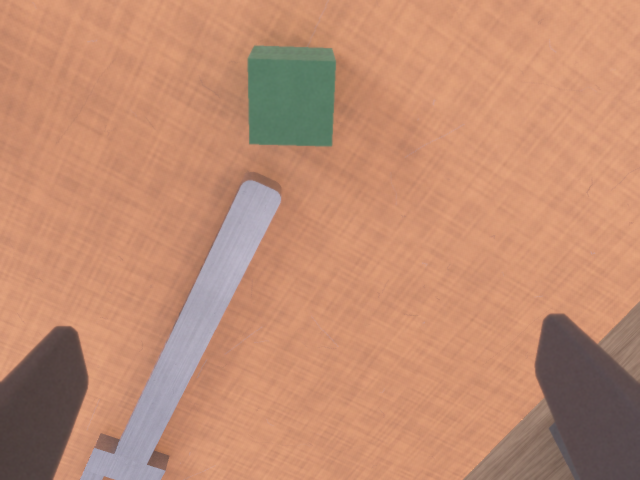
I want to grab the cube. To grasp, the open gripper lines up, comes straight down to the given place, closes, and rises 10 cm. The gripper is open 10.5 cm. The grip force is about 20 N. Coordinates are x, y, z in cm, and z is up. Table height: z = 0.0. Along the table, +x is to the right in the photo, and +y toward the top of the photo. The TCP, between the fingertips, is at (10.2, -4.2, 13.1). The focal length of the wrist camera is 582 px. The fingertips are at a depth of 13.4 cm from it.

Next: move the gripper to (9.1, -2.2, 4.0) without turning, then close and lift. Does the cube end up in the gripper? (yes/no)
no

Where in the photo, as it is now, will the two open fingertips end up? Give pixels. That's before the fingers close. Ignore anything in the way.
(128, 149) and (424, 143)
